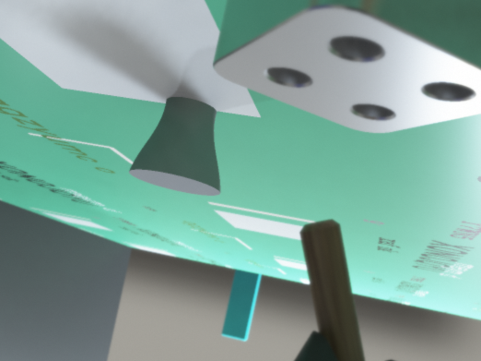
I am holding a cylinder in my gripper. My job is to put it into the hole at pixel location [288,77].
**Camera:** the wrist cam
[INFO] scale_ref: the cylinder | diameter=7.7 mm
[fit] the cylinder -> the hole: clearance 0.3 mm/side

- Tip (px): (318, 221)
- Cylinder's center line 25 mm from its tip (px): (342, 350)
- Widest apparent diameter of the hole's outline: 45 px
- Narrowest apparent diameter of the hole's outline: 16 px
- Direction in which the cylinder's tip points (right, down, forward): [-0.21, -0.97, -0.12]
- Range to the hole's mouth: 12.5 cm
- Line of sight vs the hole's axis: 70°
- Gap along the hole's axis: 24 mm
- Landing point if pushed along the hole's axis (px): (346, 95)
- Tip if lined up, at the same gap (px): (260, 206)
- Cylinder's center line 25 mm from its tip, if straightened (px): (289, 352)

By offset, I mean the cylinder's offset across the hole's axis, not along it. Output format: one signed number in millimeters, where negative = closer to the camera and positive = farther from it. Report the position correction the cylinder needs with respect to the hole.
-4

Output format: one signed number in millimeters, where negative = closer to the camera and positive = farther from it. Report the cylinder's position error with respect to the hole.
4

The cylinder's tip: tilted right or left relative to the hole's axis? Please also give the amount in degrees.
Left, 23°

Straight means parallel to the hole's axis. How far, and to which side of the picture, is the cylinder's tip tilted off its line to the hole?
23° to the left

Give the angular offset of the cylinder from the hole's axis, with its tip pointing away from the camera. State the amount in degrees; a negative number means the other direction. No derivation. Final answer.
-10

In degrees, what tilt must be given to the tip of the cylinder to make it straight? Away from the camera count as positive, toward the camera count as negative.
+10°

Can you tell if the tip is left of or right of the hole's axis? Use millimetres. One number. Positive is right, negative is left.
11
